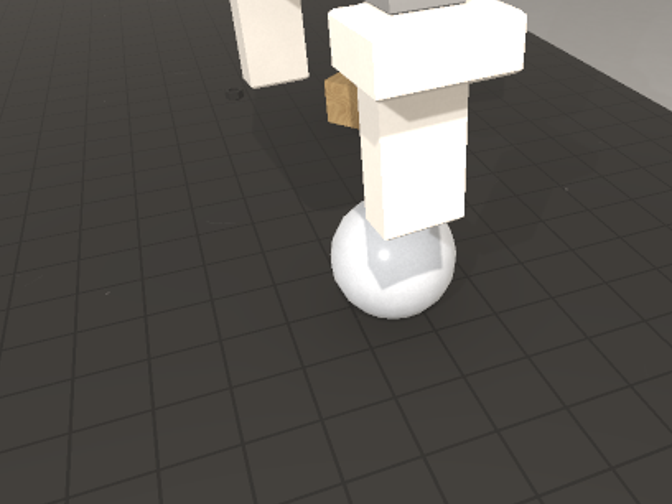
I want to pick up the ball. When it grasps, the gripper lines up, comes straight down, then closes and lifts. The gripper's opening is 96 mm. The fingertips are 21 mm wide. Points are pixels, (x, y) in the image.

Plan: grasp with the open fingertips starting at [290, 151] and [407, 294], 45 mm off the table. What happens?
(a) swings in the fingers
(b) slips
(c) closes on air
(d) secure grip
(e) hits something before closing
c
